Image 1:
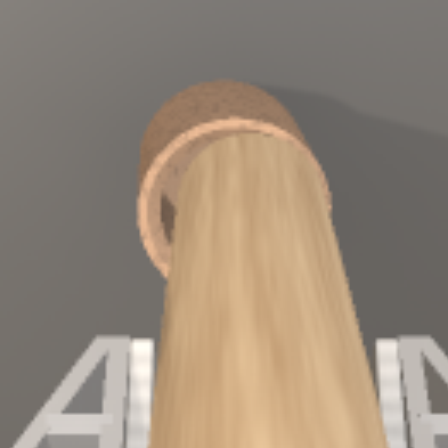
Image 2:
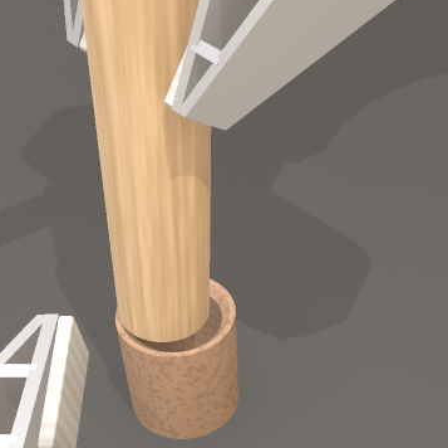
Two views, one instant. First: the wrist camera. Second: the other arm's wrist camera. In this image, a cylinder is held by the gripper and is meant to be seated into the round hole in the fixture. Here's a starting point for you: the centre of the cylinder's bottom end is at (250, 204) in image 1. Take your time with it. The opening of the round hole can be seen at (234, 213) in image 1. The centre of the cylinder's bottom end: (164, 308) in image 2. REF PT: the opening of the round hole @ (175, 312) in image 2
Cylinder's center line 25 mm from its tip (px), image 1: (254, 262)
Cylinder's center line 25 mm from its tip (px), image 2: (159, 229)
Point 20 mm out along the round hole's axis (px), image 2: (168, 249)
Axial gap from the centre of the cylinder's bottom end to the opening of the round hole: 0.9 mm
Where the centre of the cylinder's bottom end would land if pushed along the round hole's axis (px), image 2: (164, 311)
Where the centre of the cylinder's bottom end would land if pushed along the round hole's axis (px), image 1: (250, 202)
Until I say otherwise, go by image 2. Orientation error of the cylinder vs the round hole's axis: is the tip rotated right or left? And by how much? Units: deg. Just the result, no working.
Left, 3 degrees
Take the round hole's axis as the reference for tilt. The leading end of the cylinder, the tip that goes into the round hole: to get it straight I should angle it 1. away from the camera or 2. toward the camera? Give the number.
2
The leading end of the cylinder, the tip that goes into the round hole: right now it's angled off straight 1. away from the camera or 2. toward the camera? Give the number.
1
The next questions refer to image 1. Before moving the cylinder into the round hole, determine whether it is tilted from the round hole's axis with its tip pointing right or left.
Right
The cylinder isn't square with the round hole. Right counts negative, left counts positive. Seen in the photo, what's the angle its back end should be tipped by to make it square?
-4°
